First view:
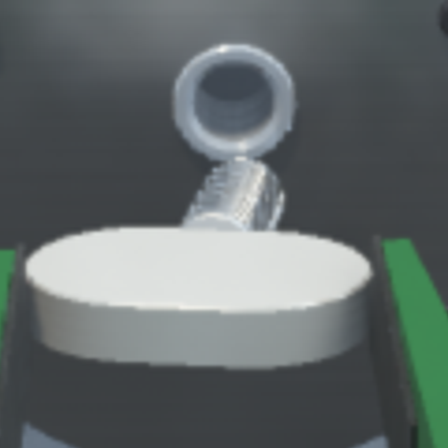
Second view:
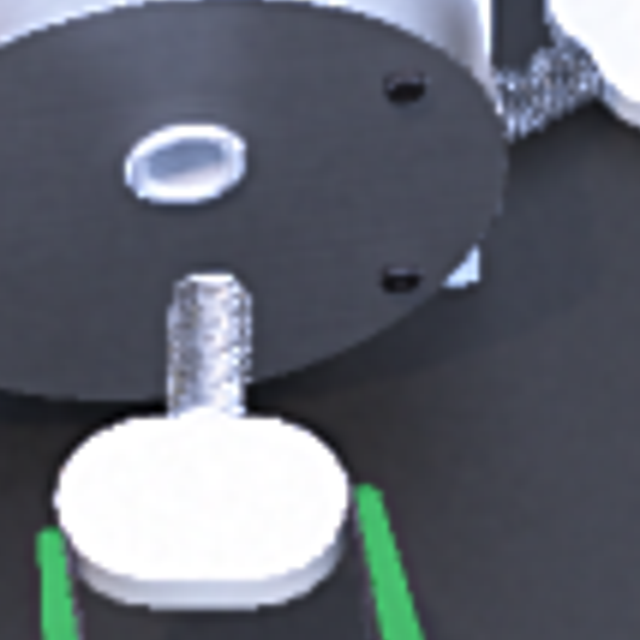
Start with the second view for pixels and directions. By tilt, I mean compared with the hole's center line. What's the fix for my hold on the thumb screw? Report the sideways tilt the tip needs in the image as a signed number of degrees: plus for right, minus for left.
-8.9°
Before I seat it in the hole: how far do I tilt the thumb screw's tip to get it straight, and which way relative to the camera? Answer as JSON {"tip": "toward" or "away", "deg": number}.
{"tip": "toward", "deg": 6.7}
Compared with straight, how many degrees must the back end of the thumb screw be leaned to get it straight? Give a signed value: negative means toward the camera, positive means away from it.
+6.7°
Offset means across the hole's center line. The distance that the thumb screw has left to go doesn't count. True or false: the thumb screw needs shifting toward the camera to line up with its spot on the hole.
True
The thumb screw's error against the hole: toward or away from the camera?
Away
